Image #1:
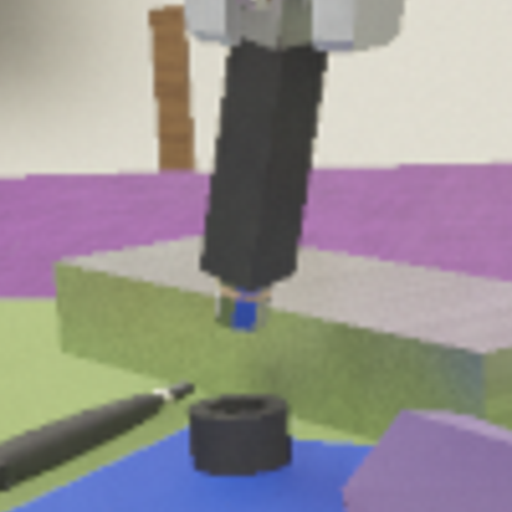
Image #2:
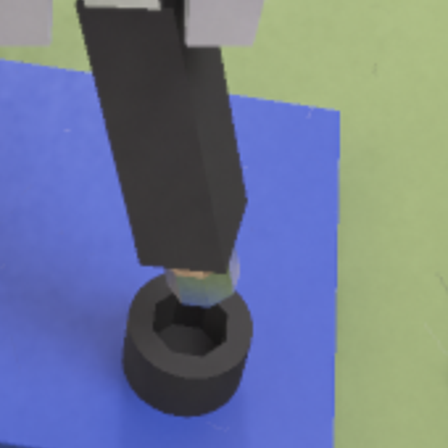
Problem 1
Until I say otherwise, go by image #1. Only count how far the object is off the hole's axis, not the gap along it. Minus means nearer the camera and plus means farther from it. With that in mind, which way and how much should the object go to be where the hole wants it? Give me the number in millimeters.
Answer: -2 mm

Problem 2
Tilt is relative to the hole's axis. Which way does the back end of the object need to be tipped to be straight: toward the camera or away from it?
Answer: The back end needs to be tipped away from the camera.

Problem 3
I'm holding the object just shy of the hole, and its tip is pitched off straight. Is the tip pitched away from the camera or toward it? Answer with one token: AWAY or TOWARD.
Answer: AWAY

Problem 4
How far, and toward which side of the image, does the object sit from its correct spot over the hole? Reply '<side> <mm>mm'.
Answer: right 1mm

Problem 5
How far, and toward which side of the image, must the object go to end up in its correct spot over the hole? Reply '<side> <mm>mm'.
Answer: left 1mm

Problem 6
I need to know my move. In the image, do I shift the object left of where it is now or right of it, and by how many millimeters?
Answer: Left of it, 1 mm

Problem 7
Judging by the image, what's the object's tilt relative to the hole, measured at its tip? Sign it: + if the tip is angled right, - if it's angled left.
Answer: -11°
